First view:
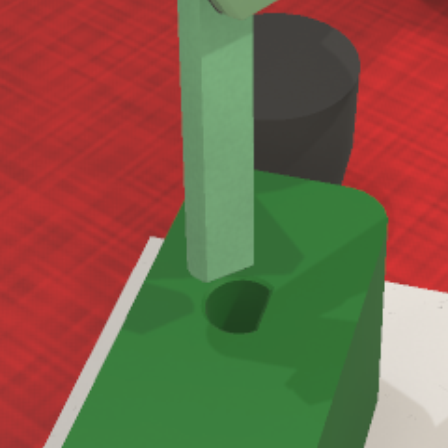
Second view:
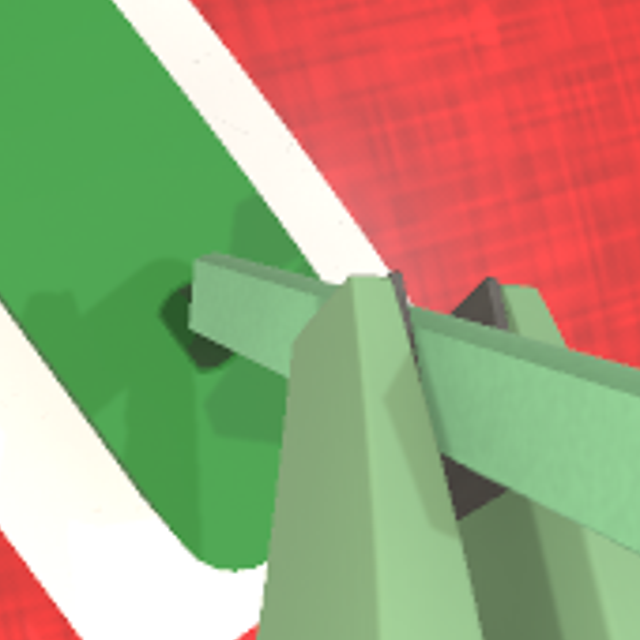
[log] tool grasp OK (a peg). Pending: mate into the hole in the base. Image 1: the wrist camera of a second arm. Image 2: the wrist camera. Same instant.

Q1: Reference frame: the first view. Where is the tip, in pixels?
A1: (220, 267)

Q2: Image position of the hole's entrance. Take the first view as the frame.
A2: (240, 303)

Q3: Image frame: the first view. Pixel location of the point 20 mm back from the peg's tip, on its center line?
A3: (217, 130)

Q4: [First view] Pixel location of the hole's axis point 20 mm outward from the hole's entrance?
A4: (234, 195)

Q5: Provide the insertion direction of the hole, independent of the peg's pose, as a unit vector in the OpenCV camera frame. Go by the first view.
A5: [-0.02, 0.73, 0.69]

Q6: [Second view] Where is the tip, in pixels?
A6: (212, 294)

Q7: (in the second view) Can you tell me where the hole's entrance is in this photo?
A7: (203, 325)

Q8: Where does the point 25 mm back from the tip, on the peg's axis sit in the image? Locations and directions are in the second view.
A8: (308, 330)

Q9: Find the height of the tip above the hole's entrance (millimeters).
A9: 10

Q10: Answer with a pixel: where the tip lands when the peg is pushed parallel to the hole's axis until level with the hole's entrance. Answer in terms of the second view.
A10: (196, 296)

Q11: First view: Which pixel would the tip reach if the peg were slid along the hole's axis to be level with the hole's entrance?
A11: (224, 318)

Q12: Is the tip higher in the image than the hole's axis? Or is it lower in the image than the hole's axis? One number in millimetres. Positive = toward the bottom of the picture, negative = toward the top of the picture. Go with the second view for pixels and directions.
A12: -3

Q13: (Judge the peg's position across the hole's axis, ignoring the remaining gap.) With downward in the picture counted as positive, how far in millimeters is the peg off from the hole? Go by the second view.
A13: -3 mm

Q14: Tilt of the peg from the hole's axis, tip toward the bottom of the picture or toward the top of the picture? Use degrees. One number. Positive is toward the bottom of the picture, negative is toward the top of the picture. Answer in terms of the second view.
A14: -8

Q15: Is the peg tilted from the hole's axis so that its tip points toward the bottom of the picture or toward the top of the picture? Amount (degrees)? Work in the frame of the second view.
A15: 8° up

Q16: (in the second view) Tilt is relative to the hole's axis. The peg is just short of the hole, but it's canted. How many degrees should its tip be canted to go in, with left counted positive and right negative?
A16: -8°

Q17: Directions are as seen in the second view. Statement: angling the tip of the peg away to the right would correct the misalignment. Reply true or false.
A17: true

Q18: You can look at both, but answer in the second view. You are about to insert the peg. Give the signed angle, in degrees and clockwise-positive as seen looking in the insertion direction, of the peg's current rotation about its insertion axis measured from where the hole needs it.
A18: +40°
